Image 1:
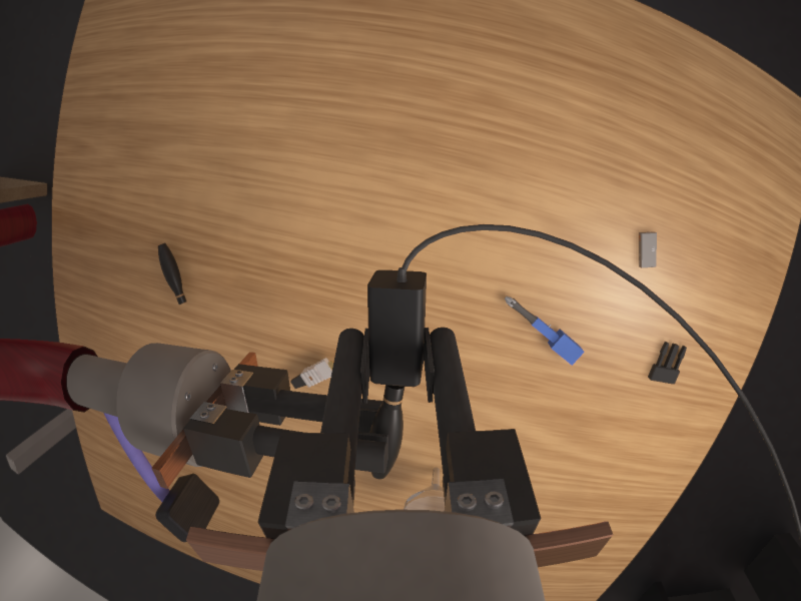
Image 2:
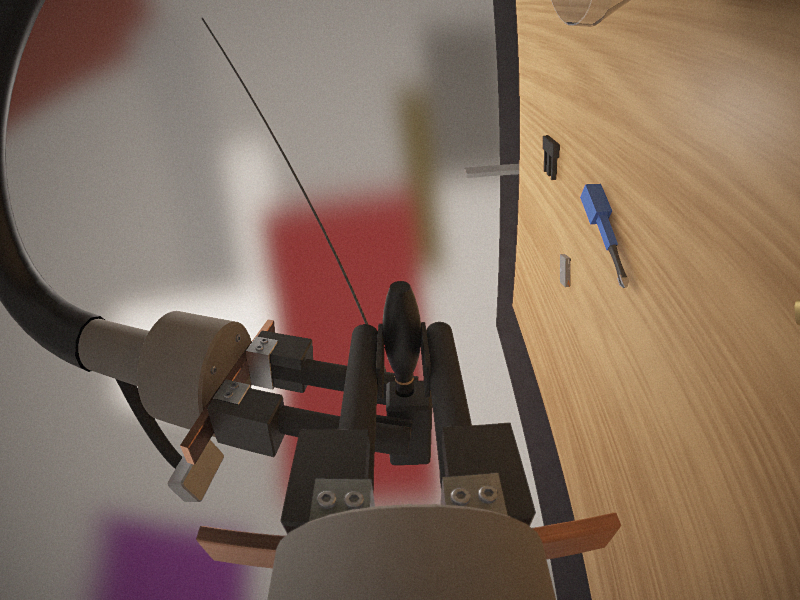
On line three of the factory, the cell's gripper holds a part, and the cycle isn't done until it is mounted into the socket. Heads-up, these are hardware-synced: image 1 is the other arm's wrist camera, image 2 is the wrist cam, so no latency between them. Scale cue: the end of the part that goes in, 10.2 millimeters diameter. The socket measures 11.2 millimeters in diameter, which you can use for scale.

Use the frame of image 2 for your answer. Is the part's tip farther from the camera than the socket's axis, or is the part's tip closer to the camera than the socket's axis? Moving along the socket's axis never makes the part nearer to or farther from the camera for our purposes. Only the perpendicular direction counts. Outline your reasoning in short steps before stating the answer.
Image 2: leading end at (404, 387), socket at (404, 390)
Image 1: leading end at (395, 383), socket at (400, 376)
Let g be the gap along the axis, d the offset away from image 2's camera, and s the offset to the right in image 2
s ≈ 0.1 mm
In image 2 it looks 1.9 mm out along the axis: 0.74 g + 0.67 d = 1.9
In image 1 it looks -2.7 mm across the axis (right is positive): 0.99 d + 0.11 s = -2.7
Solving: g = 5.0 mm, d = -2.7 mm
So: closer
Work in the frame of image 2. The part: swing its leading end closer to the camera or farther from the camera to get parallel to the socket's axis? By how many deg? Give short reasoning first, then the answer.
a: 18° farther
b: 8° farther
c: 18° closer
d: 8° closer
Leading end at (404, 387)
50 mm back along its center line: (401, 319)
If it were straight, that would be at (402, 311)
The difference has a component of 7.8 px closer to the camera
At about 1.09 px/mm, that's 7.8 / 1.09 = 7.2 mm
Its rear end leans asin(7.2 / 50) = 8° that way, so its leading end points farther from the camera
So: d
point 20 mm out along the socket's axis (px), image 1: (400, 407)
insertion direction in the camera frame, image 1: [0.01, -0.93, -0.38]
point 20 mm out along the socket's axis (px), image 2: (403, 363)
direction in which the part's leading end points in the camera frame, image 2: [0.04, 0.79, 0.61]
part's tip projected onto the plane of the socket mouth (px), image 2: (404, 394)
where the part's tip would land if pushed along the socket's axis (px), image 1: (395, 375)
